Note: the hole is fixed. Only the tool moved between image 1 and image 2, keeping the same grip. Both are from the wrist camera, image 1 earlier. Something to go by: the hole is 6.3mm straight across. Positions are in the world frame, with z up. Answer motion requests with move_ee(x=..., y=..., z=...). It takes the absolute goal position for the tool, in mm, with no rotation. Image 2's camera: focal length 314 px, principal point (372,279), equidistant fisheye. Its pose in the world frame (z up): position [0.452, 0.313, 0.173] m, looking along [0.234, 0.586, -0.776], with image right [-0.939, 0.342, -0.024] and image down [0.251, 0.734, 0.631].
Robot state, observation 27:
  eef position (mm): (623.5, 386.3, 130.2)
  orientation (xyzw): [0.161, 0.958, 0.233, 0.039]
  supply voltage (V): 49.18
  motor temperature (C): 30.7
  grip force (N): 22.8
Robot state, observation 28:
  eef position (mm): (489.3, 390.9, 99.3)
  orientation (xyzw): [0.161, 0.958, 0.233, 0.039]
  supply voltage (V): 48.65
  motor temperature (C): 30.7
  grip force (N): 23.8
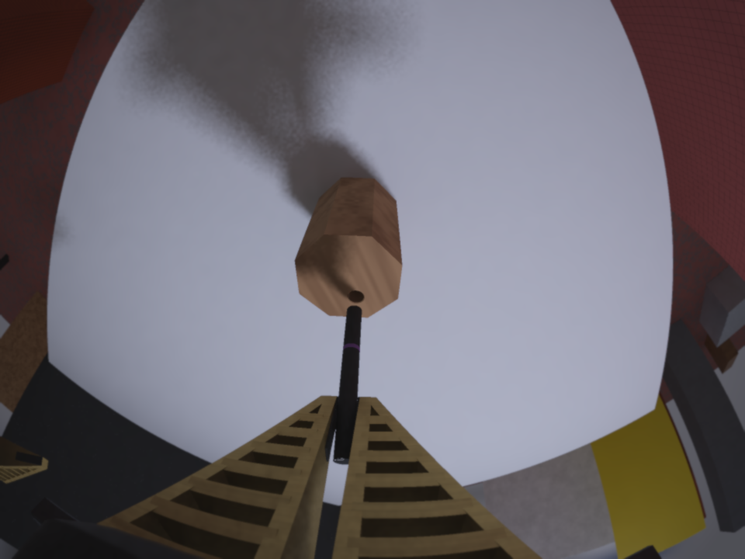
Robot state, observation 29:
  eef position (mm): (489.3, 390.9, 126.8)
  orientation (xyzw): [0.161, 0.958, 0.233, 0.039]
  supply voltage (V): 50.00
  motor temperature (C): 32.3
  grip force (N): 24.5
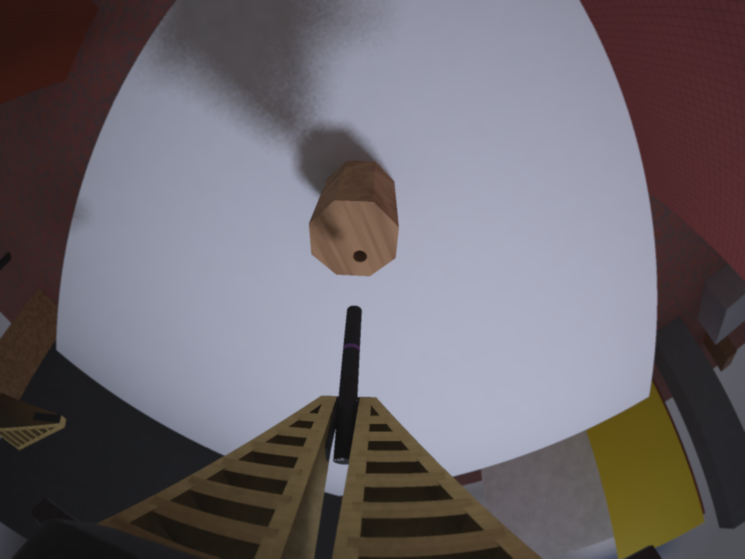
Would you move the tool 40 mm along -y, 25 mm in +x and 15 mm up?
move_ee(x=514.3, y=350.9, z=141.8)
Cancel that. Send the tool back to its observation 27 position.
move_ee(x=623.5, y=386.3, z=130.2)
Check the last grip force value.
24.5 N
